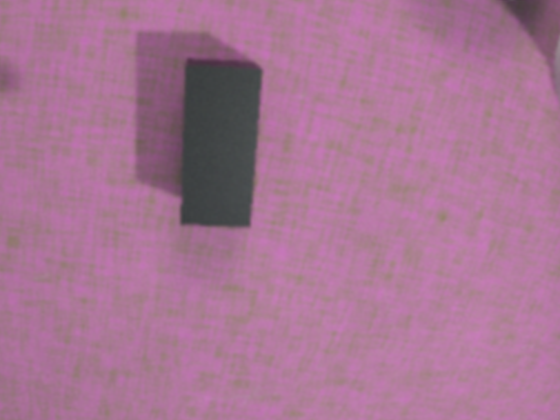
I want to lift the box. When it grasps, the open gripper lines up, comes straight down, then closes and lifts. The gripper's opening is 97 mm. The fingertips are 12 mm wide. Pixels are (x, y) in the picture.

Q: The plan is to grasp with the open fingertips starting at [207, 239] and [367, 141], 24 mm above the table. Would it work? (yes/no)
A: no
